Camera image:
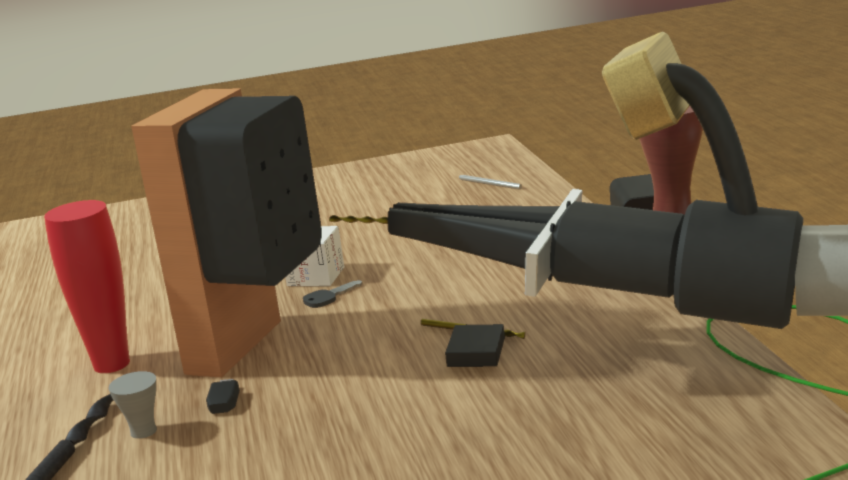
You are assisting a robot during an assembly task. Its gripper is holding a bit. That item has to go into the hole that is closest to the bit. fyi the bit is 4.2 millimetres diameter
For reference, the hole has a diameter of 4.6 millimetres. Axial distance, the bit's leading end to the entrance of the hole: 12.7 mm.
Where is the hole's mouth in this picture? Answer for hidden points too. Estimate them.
(311, 214)
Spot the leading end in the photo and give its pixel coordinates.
(330, 218)
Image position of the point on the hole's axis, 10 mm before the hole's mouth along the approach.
(326, 214)
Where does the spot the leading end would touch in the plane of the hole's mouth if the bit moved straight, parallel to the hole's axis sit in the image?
(310, 217)
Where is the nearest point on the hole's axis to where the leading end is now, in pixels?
(331, 214)
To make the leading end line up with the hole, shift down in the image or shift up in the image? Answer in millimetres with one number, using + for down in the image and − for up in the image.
-2.1
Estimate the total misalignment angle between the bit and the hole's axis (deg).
1.0°
